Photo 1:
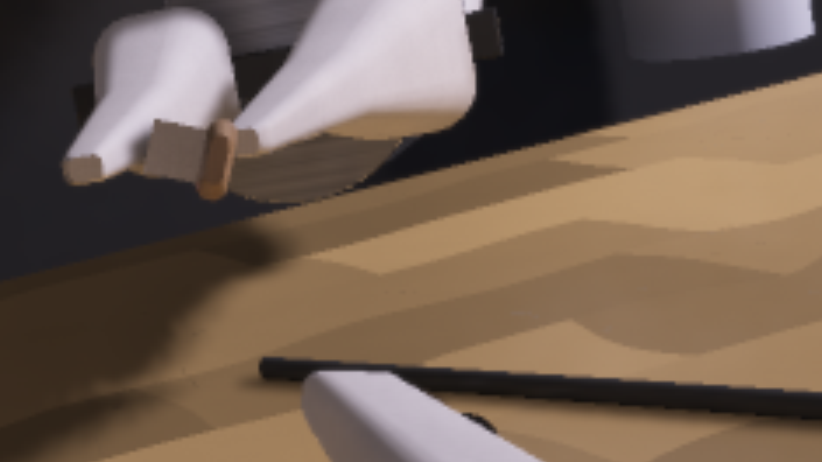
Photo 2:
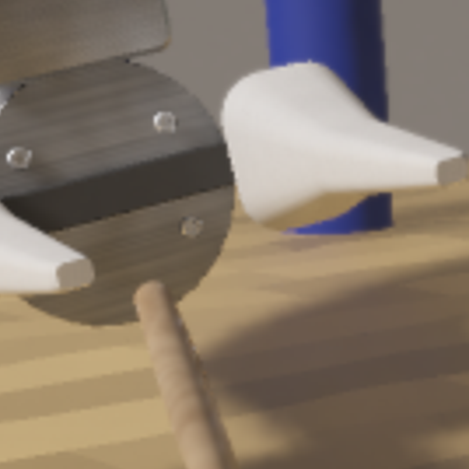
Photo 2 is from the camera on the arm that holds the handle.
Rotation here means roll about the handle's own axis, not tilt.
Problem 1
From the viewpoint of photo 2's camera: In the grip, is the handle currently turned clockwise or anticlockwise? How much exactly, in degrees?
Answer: 21° anticlockwise
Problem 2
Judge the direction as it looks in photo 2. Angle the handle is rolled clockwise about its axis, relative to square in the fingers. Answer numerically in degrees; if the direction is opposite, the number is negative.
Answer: -21
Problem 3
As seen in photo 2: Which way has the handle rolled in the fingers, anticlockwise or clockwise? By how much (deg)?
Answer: 21° anticlockwise
